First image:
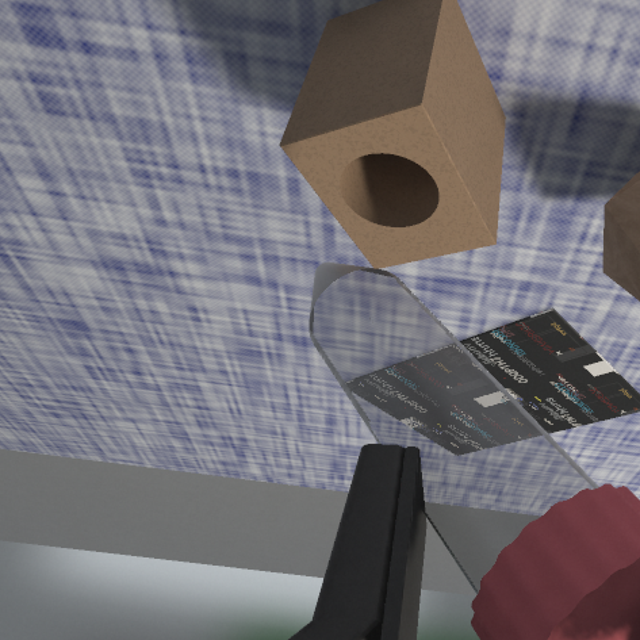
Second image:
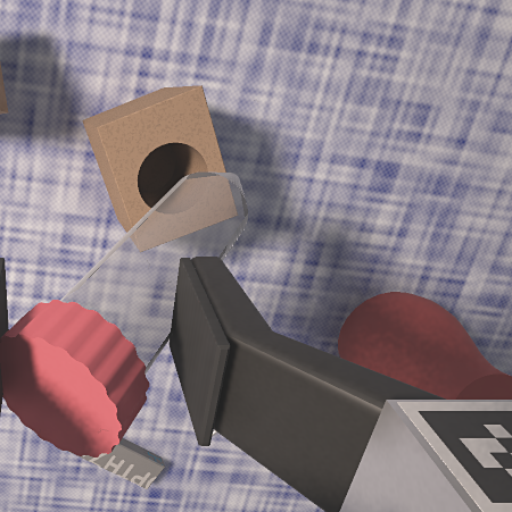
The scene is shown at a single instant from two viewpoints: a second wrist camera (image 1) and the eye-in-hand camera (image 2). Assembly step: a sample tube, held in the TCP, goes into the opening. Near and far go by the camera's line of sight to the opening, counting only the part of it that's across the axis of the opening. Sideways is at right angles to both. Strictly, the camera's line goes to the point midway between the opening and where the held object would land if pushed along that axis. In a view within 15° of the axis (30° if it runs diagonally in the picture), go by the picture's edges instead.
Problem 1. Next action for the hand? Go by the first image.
Swing the sample tube's tail end 28 degrees left and 29 degrees away from the camera, pivoting on its tip. Move the sample tube 9.4 mm right and 5.8 mm toward the camera. Then slide it straight in.
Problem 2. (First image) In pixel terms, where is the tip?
(326, 273)
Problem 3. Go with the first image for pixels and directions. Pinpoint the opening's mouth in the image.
(389, 192)
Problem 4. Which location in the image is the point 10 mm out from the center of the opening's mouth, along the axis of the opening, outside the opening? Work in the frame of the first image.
(382, 223)
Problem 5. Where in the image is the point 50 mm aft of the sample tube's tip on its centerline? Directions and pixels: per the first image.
(435, 409)
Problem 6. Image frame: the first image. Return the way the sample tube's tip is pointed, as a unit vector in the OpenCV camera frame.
[-0.52, -0.49, 0.70]
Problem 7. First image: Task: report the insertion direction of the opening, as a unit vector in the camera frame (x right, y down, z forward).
[0.08, -0.80, 0.59]
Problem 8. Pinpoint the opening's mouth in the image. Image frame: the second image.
(172, 179)
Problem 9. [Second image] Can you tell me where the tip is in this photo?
(230, 181)
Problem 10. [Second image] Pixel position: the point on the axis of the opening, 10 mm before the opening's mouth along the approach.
(180, 183)
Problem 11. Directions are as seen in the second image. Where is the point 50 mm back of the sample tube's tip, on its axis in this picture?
(158, 268)
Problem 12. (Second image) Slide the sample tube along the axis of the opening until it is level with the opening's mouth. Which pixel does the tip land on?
(205, 170)
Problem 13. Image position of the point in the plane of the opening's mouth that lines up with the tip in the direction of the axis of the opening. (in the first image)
(346, 198)
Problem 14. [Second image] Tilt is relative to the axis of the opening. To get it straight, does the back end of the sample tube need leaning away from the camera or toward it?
Away from the camera
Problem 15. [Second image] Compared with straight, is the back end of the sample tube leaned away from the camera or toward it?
Toward the camera
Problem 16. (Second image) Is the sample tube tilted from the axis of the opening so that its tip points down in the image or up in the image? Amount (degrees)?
up, 30 degrees
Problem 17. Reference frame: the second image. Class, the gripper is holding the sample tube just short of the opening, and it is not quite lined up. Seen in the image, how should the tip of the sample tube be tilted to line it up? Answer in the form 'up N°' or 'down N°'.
down 30°
